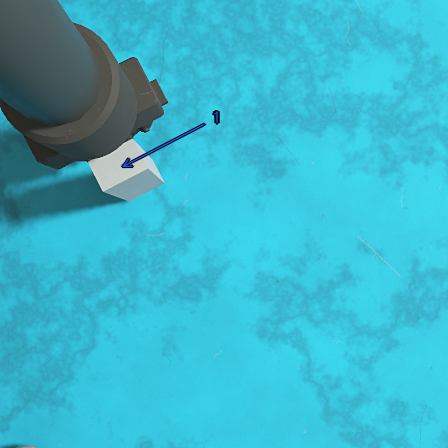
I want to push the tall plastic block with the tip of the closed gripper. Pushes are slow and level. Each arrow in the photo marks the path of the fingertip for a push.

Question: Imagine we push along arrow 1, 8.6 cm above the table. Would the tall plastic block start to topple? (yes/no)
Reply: yes
